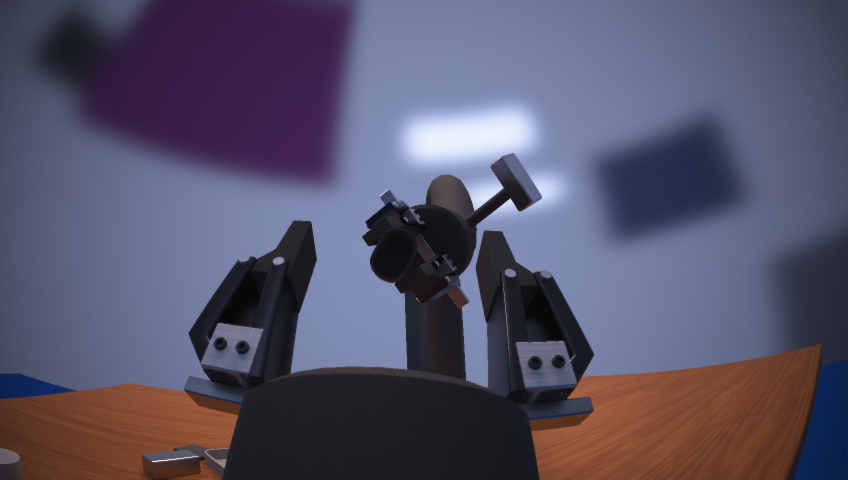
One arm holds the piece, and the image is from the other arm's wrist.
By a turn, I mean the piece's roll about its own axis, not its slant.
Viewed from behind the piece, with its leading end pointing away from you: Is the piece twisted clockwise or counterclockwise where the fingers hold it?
clockwise

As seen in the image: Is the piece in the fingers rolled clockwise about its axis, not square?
no

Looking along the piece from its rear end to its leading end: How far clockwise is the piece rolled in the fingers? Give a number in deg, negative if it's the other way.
28.3
